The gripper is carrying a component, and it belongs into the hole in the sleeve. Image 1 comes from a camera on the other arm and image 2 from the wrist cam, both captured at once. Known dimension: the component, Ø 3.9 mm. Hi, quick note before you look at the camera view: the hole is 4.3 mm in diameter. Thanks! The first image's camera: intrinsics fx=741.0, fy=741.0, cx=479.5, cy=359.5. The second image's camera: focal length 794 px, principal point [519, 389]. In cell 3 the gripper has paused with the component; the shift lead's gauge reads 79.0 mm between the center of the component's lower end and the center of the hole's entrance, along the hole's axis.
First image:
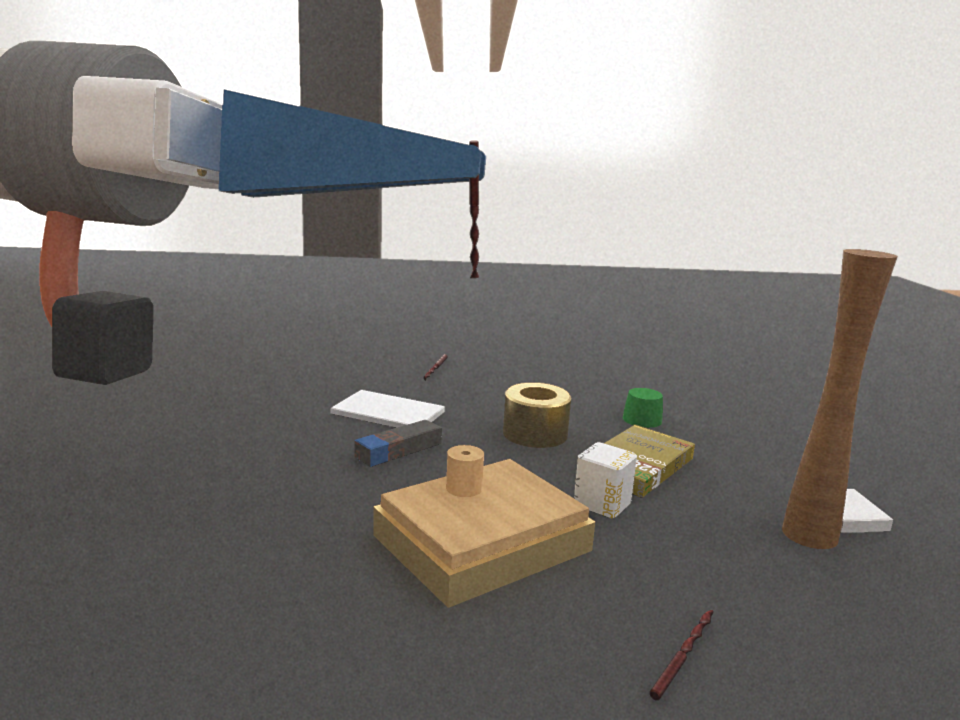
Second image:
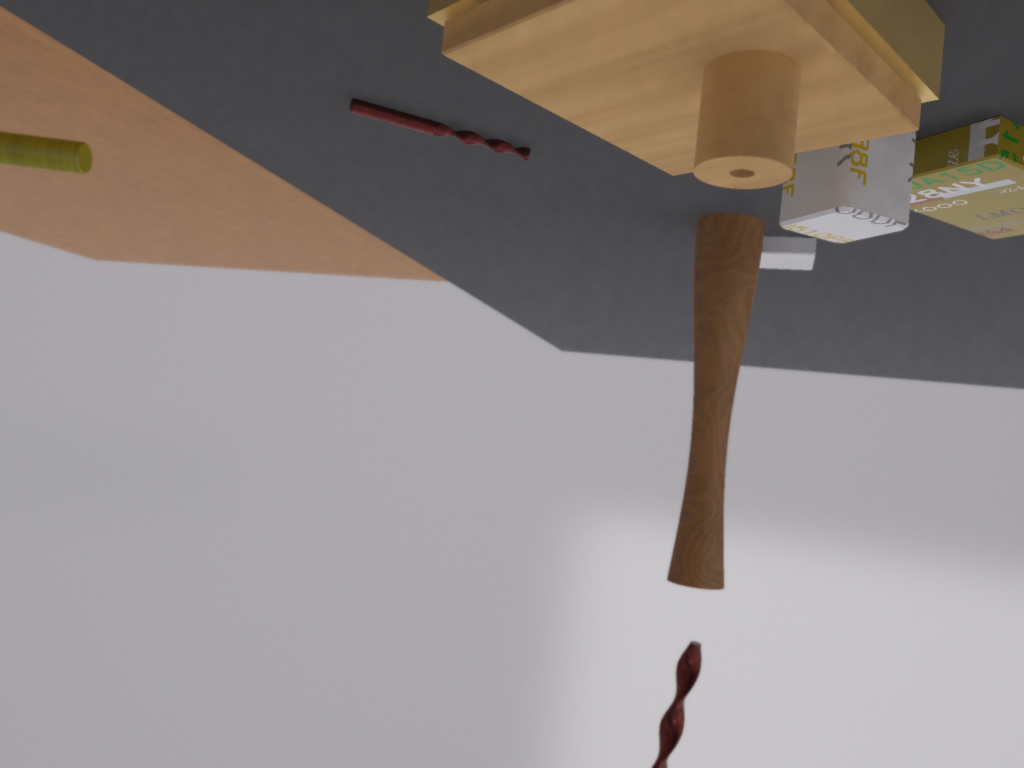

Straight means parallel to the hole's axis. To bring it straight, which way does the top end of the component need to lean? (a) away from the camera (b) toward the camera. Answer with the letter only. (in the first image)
a

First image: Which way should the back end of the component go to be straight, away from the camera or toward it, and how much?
Away from the camera, 11 degrees.

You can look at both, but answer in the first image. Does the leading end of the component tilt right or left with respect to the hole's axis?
right

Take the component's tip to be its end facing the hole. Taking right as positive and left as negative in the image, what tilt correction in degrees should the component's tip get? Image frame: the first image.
-3°

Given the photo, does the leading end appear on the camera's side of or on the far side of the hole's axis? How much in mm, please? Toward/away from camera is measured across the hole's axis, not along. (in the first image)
0 mm

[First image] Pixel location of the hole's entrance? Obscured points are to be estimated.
[465, 452]

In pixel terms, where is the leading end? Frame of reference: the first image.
[474, 277]

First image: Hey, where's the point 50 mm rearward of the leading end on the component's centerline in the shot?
[474, 154]

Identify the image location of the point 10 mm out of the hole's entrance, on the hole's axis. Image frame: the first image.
[466, 432]

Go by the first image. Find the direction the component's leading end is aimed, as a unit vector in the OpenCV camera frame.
[0.00, 0.88, 0.48]

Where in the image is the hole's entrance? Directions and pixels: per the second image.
[742, 173]

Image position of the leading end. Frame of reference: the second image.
[695, 643]

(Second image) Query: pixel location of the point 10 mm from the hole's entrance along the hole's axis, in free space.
[736, 231]

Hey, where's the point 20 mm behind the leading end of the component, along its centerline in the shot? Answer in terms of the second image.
[661, 762]

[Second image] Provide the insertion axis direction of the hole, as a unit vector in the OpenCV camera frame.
[0.11, -0.99, 0.05]

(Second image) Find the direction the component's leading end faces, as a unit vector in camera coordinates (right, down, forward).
[0.30, -0.95, 0.07]

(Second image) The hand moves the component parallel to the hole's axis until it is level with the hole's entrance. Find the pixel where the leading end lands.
[741, 173]

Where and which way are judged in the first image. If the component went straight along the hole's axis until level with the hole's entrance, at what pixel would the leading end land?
[466, 453]
